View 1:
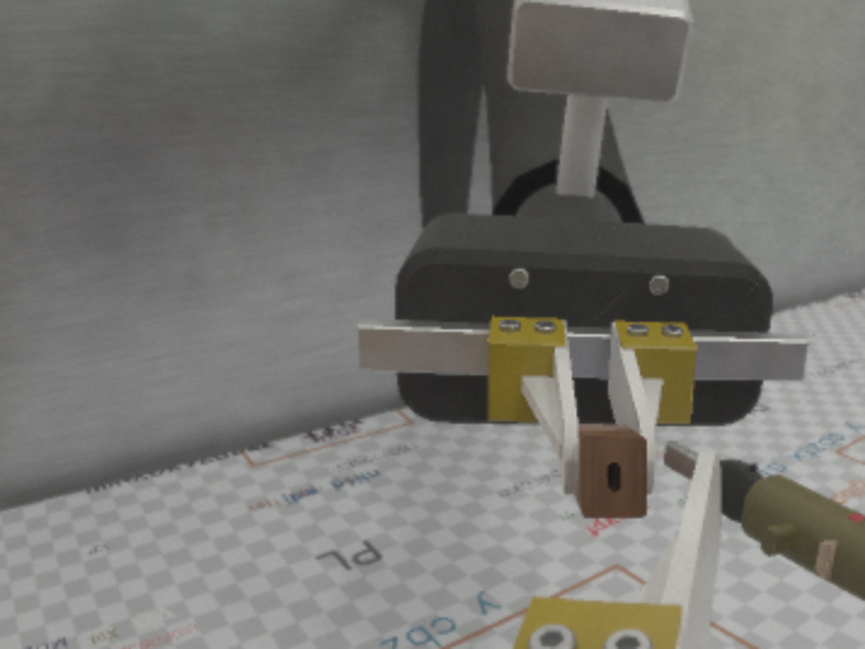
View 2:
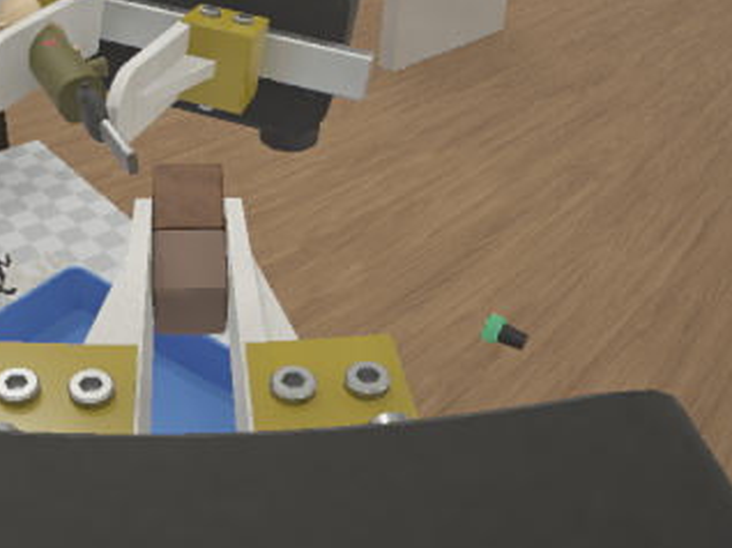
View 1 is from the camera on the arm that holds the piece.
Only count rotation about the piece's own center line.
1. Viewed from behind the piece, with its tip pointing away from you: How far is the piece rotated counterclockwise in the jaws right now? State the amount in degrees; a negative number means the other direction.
-13
